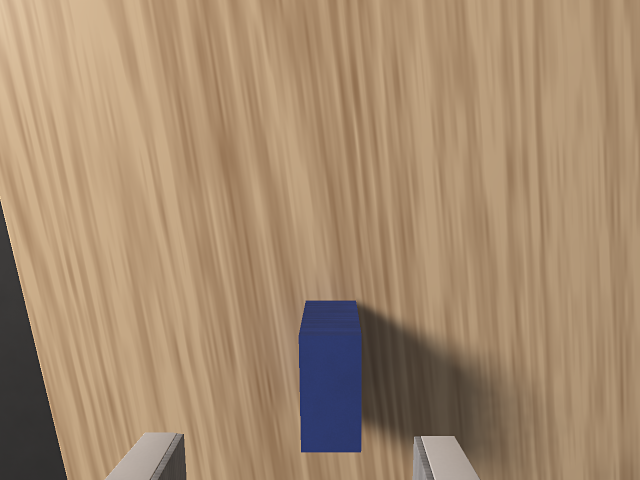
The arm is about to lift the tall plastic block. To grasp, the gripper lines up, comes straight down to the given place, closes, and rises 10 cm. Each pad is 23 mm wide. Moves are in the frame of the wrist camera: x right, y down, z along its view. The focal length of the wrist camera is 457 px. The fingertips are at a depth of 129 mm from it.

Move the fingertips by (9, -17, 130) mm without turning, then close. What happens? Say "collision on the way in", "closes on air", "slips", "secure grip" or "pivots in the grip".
secure grip
